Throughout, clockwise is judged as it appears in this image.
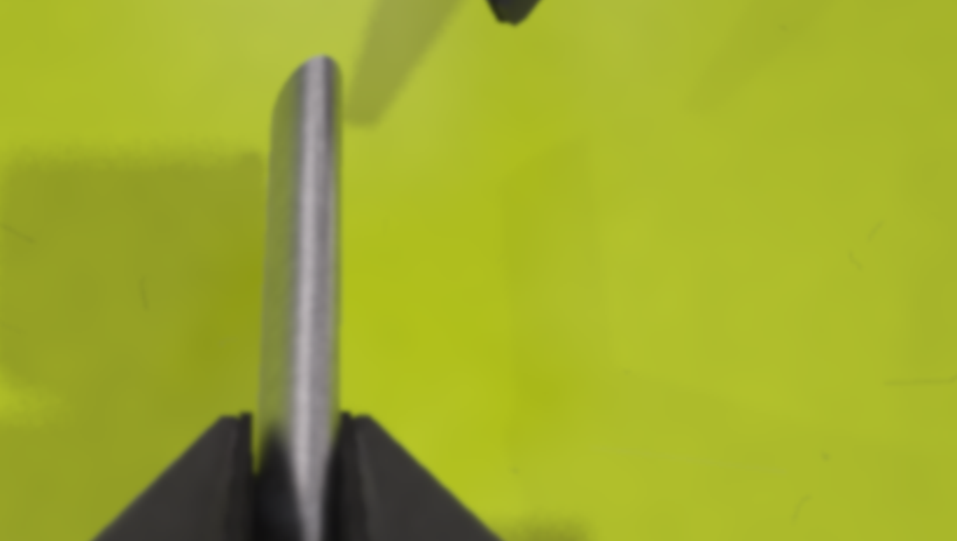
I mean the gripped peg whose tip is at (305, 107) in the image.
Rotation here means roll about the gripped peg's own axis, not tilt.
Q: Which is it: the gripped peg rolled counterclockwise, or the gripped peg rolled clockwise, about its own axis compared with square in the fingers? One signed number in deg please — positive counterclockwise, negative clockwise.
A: -15.4

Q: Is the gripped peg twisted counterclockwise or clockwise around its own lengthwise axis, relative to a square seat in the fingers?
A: clockwise

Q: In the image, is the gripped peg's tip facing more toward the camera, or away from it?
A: away
